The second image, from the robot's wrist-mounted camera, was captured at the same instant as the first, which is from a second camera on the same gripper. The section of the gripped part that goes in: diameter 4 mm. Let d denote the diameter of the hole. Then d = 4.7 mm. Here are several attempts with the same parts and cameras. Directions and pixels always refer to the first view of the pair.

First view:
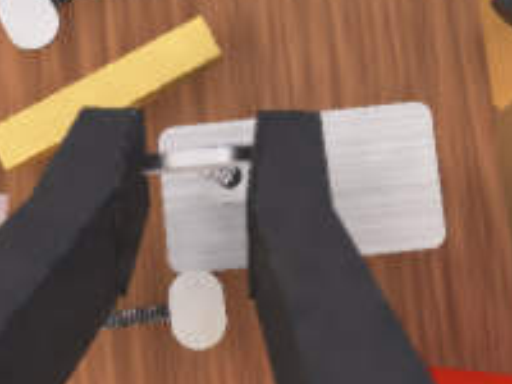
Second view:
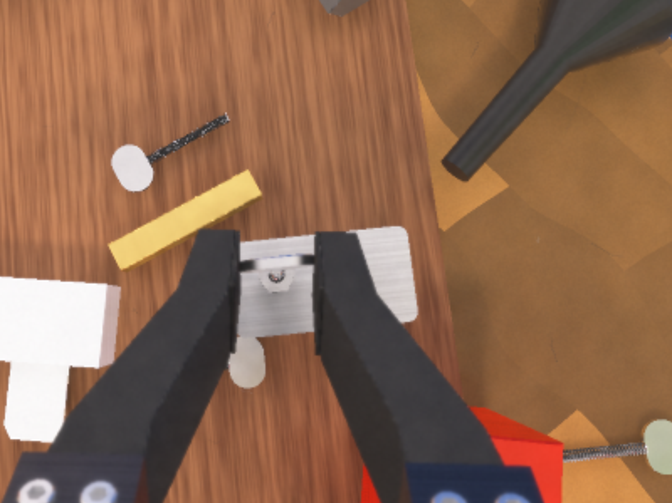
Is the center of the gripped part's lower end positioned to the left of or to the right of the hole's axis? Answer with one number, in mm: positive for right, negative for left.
0
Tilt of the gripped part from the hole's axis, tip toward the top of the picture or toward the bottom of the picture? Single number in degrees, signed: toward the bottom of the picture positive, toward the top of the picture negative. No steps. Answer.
0
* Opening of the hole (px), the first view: (229, 176)
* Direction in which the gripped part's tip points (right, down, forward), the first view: [0.03, 0.15, 0.99]

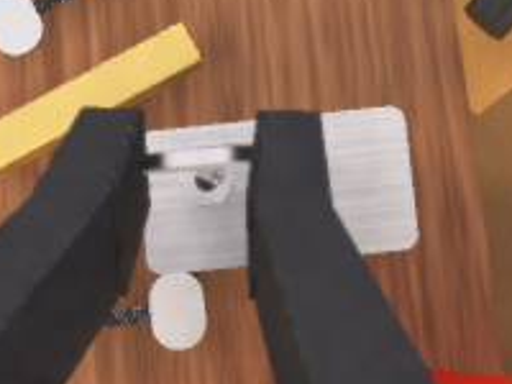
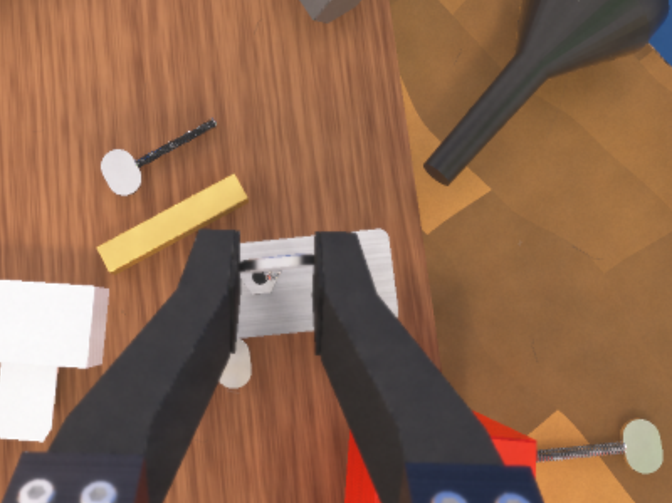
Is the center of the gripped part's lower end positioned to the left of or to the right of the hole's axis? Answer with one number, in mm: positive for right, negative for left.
3
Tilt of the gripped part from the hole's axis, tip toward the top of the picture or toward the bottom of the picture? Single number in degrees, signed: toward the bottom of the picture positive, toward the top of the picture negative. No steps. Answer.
0
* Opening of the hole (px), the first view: (206, 179)
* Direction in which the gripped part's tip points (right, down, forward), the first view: [-0.01, 0.15, 0.99]

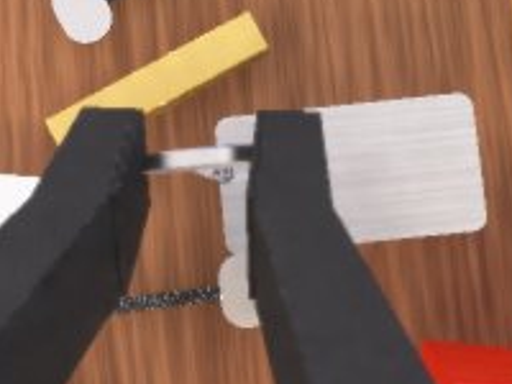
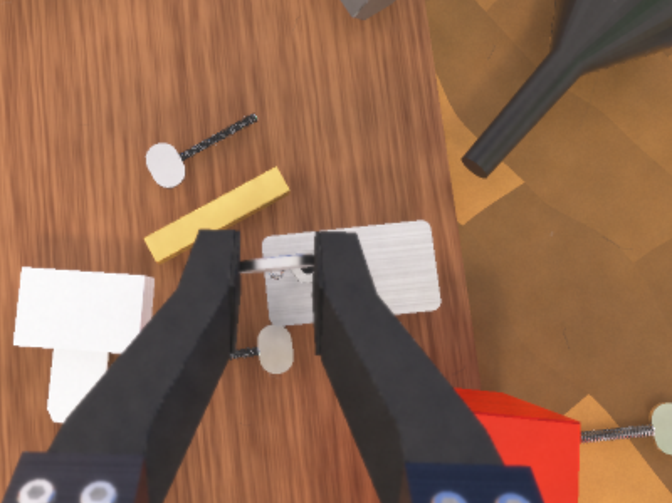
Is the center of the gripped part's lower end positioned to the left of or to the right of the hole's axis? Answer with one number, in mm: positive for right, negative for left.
-10
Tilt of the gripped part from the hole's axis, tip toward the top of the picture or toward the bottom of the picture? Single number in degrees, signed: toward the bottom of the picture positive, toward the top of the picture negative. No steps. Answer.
1
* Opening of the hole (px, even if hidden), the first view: (283, 163)
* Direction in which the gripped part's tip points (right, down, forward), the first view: [0.03, 0.15, 0.99]

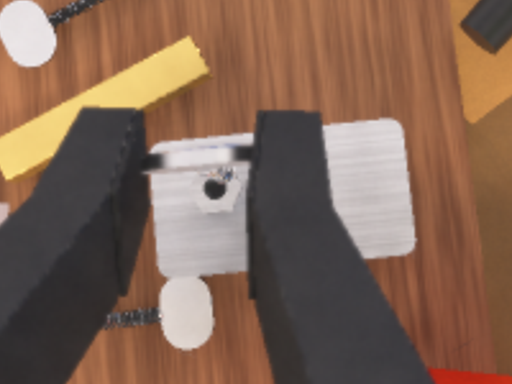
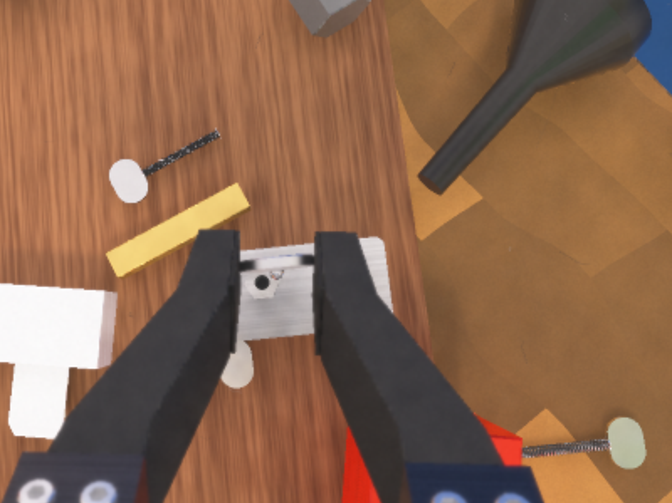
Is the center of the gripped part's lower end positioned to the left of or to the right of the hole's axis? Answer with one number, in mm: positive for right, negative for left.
4
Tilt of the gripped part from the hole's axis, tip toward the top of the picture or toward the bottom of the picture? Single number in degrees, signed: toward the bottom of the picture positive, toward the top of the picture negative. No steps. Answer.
0
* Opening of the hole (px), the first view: (214, 188)
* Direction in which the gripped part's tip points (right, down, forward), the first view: [0.03, 0.15, 0.99]
